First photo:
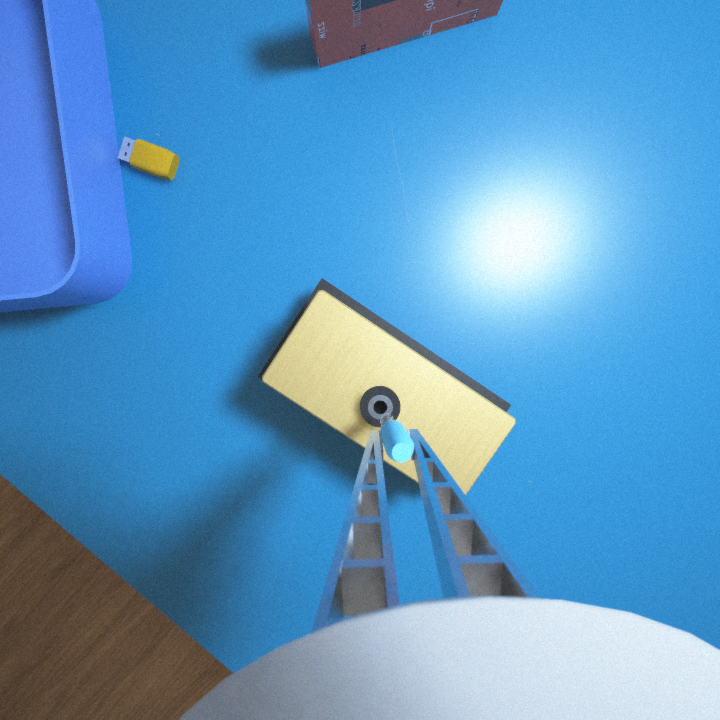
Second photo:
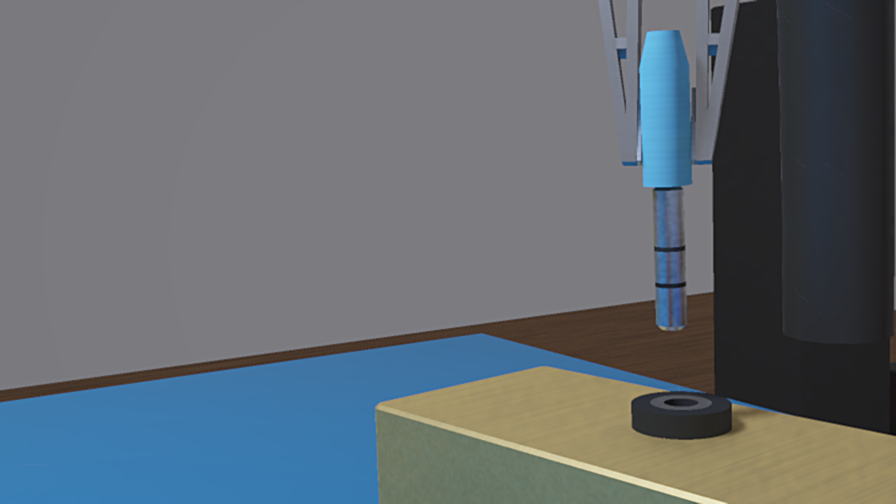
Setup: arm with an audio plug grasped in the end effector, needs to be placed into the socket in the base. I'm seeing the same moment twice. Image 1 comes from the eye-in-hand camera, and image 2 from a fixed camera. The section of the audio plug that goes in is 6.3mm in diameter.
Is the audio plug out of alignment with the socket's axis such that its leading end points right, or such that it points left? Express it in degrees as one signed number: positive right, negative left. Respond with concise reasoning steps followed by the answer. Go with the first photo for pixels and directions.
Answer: Leading end at [386, 419]
50 mm back along its center line: [398, 444]
If it were straight, that would be at [396, 449]
The difference has a component of 1.6 px right
At about 2.88 px/mm, that's 1.6 / 2.88 = 0.6 mm
Its rear end leans asin(0.6 / 50) = 1° that way, so its leading end points left
So: -1
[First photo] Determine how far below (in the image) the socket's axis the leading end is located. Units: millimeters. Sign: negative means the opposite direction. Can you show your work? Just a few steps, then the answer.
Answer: Leading end at [386, 419], socket at [380, 407]
Gap along the axis ≈ 15.0 mm
Pushed straight in, it lands at [384, 413]
Its miss has a component of 5.7 px down in the image
Scale that way ≈ 1.97 px/mm
Offset = 5.7 / 1.97 = 2.9 mm
So: 2.9
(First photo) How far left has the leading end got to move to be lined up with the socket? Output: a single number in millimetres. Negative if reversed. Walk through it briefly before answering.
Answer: Leading end at [386, 419], socket at [380, 407]
Gap along the axis ≈ 15.0 mm
Pushed straight in, it lands at [384, 413]
Its miss has a component of 3.9 px right
Scale that way ≈ 1.99 px/mm
Offset = 3.9 / 1.99 = 2.0 mm
So: 2.0
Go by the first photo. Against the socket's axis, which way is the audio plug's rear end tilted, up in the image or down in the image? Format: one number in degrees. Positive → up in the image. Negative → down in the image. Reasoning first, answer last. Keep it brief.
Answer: Leading end at [386, 419]
50 mm back along its center line: [398, 444]
If it were straight, that would be at [396, 449]
The difference has a component of 4.7 px up in the image
At about 2.83 px/mm, that's 4.7 / 2.83 = 1.7 mm
Its rear end leans asin(1.7 / 50) = 2° that way, so its leading end points down in the image
So: 2
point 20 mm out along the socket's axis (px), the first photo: [382, 415]
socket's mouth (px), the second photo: [681, 402]
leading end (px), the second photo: [671, 328]
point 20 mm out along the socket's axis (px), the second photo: [679, 307]
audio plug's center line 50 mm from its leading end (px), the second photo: [664, 86]
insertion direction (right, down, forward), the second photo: [0.03, 0.99, 0.10]
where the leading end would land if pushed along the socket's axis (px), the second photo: [672, 398]
